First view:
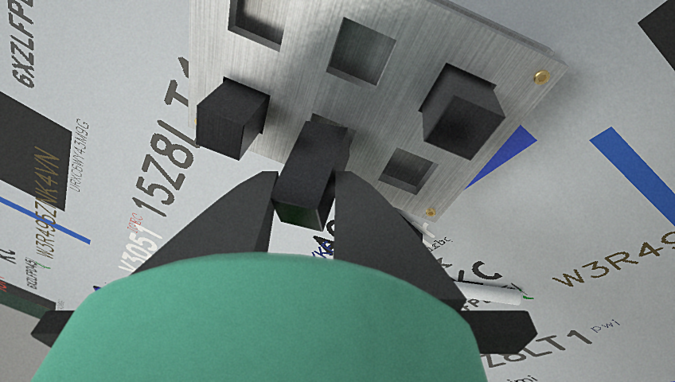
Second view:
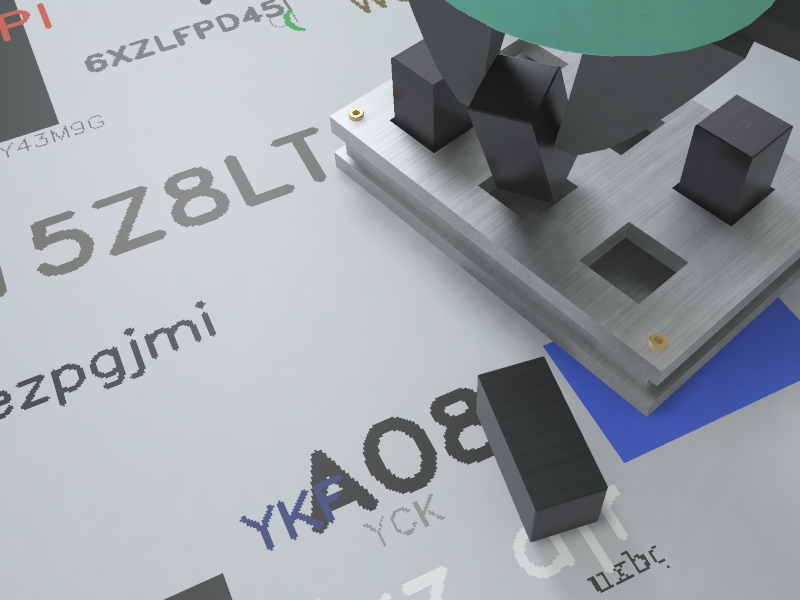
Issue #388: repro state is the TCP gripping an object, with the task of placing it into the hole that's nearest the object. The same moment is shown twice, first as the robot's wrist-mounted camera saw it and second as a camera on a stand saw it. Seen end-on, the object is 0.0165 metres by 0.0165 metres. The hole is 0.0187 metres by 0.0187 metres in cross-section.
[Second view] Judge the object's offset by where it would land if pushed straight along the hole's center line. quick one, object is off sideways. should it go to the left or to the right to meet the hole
to the left

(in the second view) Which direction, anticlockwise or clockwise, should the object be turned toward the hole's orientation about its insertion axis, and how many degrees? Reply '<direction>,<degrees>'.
clockwise,19

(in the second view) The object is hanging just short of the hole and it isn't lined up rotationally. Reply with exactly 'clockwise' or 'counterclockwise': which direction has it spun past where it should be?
counterclockwise

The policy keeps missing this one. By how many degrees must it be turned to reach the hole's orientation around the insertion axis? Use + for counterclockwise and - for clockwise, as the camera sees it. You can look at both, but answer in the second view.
-19°

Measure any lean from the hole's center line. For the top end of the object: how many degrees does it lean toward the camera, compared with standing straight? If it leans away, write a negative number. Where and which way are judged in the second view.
+14°

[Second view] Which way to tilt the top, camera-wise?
Away from the camera.

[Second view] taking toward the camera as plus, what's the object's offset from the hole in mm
-2.6 mm

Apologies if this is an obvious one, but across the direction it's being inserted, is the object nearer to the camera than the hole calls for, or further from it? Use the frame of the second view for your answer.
further

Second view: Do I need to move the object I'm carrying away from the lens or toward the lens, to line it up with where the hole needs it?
I need to move it toward the lens.

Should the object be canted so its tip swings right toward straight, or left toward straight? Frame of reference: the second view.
Left

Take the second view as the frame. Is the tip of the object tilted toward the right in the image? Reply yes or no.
yes
